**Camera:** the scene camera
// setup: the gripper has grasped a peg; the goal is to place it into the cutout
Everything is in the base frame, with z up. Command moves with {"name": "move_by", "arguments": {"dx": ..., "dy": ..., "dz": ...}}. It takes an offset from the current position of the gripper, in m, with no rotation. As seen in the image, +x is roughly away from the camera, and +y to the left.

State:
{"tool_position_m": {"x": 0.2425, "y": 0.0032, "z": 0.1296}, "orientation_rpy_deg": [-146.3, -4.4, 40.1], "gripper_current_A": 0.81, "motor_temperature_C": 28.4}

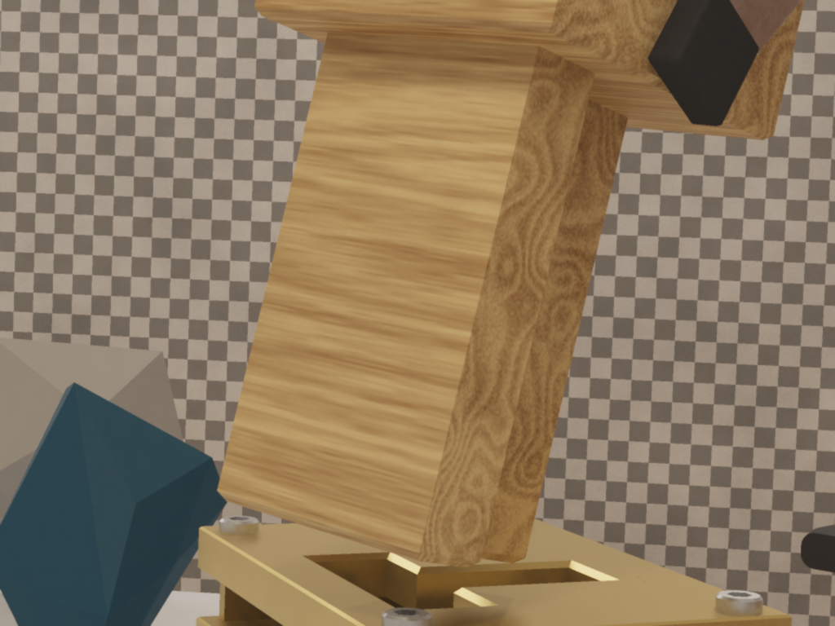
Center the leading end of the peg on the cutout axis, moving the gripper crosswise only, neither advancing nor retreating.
{"name": "move_by", "arguments": {"dx": 0.0181, "dy": -0.0135, "dz": 0.0000}}
